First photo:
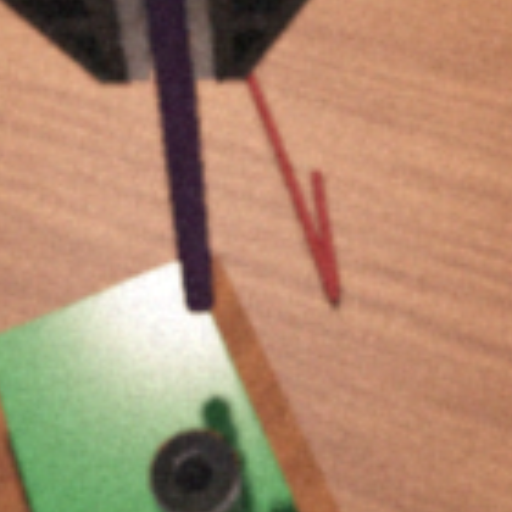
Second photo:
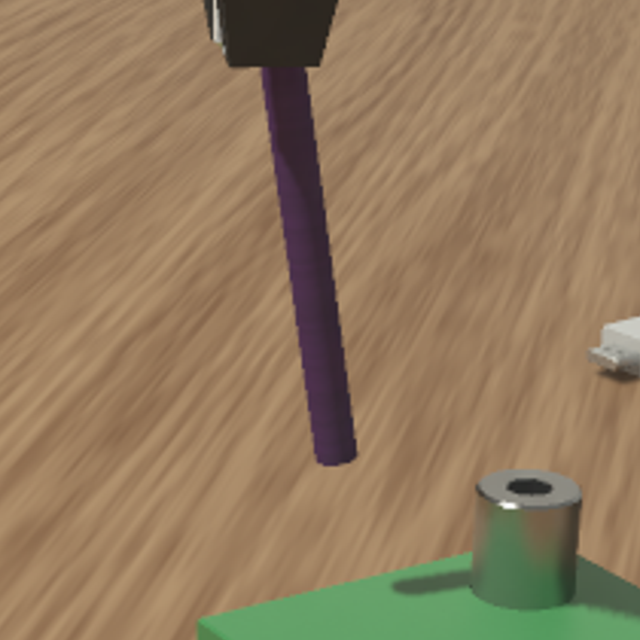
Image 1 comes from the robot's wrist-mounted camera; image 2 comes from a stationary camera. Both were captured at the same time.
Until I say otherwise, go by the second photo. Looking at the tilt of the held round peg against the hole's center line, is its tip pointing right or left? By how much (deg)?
9° right
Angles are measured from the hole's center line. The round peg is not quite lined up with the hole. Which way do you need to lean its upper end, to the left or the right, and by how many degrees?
To the right, 9°
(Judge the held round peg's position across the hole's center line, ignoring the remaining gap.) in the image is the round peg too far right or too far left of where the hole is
too far left
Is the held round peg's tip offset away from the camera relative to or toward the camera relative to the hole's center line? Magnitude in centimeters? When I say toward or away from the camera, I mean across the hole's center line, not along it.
0.5 cm toward
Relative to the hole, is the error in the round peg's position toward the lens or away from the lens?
Toward the lens
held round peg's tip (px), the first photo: (198, 302)
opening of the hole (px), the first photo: (193, 473)
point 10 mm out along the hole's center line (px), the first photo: (188, 449)
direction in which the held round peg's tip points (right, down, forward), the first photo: [0.02, 0.71, 0.70]
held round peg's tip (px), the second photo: (336, 457)
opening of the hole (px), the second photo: (529, 486)
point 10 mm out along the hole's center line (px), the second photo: (534, 406)
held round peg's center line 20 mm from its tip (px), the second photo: (314, 293)
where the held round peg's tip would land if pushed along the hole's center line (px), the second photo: (335, 493)
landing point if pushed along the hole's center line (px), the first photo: (200, 315)
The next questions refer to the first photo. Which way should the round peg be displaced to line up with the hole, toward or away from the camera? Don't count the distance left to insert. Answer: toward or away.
toward
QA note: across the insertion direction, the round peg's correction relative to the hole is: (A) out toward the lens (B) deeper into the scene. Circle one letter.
A
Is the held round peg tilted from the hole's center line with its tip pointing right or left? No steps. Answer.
left
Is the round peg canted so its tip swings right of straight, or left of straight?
Left
